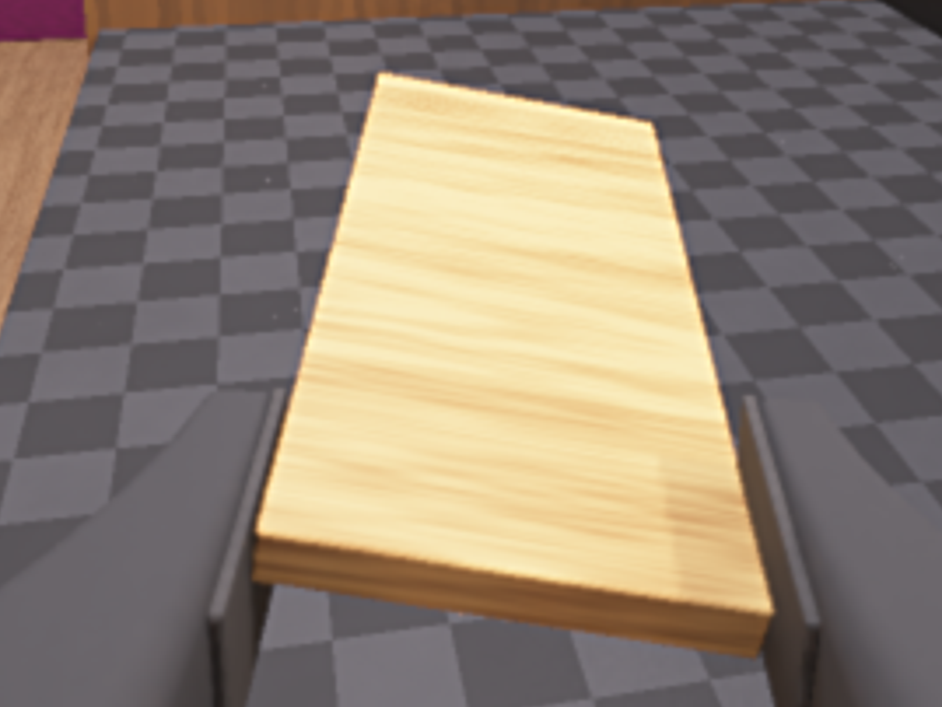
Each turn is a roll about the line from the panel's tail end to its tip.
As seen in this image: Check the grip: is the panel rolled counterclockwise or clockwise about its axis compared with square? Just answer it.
clockwise
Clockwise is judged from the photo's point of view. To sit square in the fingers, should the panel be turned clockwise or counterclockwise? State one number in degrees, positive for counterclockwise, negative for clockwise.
10
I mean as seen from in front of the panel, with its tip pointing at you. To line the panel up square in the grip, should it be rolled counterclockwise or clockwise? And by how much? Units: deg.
10° clockwise
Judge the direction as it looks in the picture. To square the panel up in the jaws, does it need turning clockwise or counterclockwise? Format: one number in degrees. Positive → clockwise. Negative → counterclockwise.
-10
